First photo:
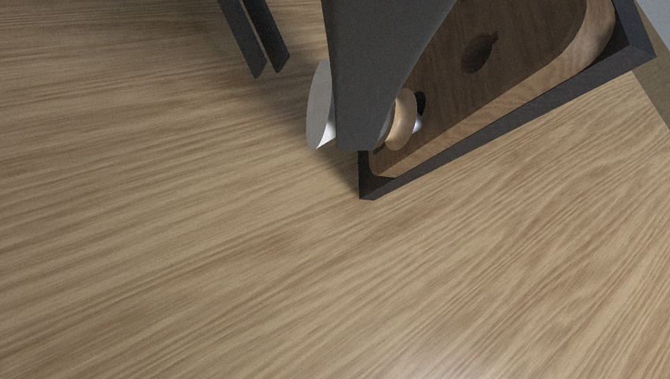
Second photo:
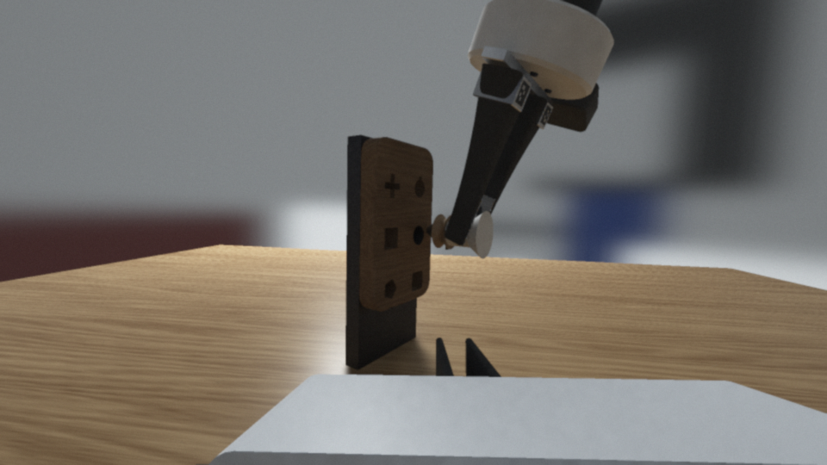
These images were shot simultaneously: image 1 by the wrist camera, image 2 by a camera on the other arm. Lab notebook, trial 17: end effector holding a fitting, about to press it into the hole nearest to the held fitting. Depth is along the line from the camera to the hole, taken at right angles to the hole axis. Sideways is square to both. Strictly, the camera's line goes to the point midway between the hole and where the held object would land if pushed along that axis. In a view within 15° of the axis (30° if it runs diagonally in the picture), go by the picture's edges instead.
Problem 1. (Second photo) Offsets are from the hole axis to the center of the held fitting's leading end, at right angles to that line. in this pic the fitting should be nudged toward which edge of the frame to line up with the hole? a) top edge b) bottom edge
b
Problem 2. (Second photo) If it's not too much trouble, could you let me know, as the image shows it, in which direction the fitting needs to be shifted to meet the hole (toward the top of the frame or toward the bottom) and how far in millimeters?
Toward the bottom of the frame, 4.6 mm
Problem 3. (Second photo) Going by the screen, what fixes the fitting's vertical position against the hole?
Bring it lower
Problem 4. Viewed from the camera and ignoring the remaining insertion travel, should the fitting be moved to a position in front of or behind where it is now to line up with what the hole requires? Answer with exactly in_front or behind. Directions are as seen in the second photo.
in_front
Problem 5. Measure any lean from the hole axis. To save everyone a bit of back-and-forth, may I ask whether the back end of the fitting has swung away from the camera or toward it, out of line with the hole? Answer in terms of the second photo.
Away
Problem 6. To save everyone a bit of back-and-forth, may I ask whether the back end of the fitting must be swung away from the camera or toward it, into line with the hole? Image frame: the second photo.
Toward
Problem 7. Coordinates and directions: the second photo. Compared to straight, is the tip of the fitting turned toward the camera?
Yes
